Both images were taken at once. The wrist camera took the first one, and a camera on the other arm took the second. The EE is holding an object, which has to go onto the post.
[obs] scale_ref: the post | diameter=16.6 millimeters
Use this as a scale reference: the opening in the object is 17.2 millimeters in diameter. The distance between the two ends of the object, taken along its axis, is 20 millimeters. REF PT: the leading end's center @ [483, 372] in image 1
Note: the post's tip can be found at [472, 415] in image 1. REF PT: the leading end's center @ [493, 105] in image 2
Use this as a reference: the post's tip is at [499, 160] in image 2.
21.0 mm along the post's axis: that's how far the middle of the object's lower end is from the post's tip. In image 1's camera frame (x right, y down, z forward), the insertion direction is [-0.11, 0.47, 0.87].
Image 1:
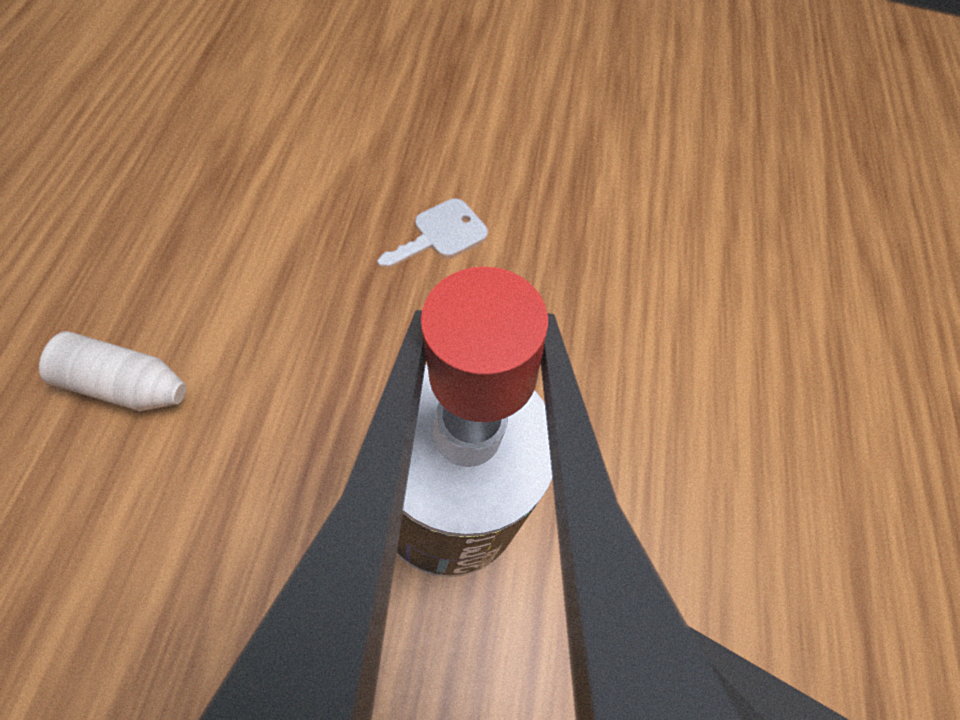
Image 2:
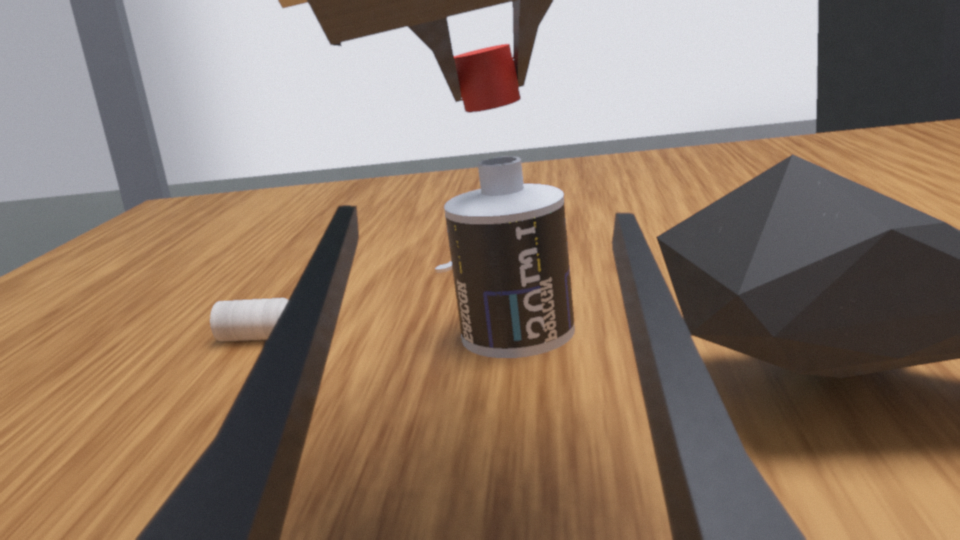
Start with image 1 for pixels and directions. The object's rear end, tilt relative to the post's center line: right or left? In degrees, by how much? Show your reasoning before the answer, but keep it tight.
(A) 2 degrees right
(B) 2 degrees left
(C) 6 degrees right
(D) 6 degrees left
Leading end at [483, 372]
20 mm back along its center line: [484, 318]
If it were straight, that would be at [497, 319]
The difference has a component of 12.2 px left
At about 5.82 px/mm, that's 12.2 / 5.82 = 2.1 mm
Its rear end leans asin(2.1 / 20) = 6° that way, so its leading end points right
Final answer: D
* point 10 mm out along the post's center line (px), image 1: [477, 396]
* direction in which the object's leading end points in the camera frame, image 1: [-0.01, 0.48, 0.88]
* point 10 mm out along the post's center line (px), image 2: [496, 134]
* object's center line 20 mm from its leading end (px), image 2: [481, 51]
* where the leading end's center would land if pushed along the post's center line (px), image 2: [499, 160]
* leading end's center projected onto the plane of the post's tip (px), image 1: [472, 414]
